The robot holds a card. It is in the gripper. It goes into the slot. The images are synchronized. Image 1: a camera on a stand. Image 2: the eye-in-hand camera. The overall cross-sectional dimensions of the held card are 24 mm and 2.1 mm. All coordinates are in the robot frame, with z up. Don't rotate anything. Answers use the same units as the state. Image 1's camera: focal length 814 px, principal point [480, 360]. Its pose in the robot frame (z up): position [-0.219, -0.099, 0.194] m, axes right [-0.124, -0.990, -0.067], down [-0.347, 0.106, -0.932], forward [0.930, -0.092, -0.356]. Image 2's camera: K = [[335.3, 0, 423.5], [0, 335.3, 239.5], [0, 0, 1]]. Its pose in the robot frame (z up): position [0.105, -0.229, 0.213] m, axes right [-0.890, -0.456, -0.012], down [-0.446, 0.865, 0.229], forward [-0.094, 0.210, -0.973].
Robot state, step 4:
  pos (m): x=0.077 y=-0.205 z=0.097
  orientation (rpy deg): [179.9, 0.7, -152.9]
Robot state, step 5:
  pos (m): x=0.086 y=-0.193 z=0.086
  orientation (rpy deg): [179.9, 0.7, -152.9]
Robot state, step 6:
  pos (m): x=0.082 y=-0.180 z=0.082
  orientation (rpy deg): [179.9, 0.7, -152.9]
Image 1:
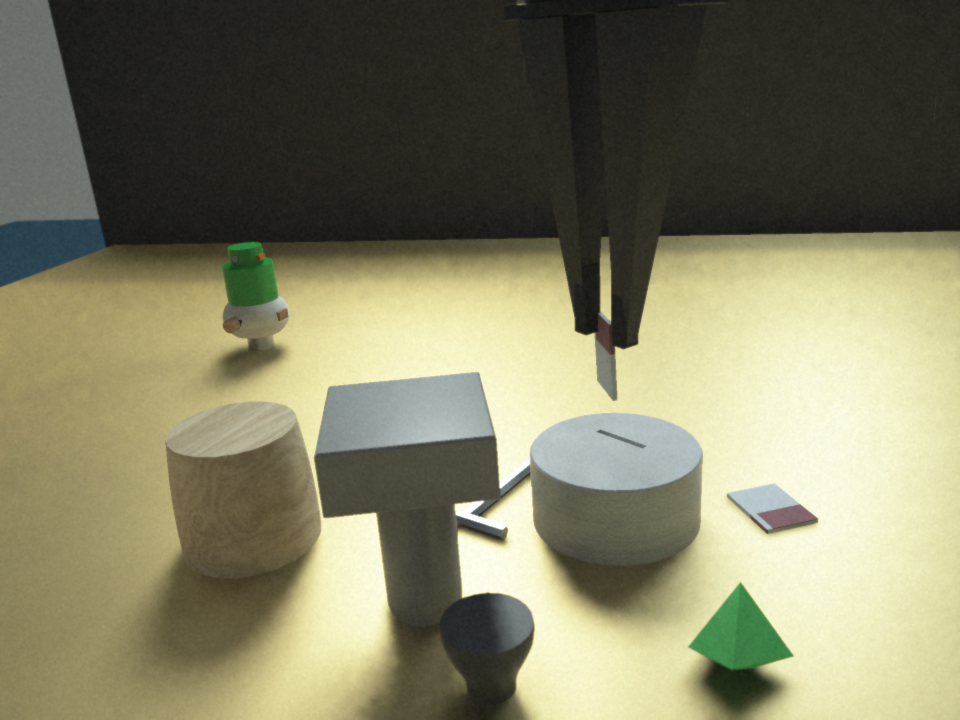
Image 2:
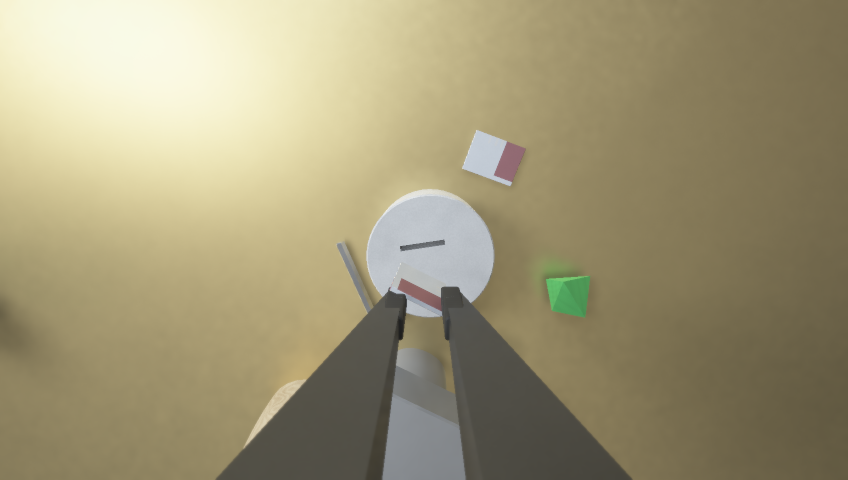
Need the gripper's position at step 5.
x=0.086 y=-0.193 z=0.086
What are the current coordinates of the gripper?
x=0.082 y=-0.180 z=0.082
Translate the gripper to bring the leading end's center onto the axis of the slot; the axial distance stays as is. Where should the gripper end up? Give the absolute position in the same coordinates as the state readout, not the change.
x=0.086 y=-0.187 z=0.082
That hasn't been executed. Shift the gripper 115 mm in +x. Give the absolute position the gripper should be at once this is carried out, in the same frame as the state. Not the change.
x=0.197 y=-0.180 z=0.082
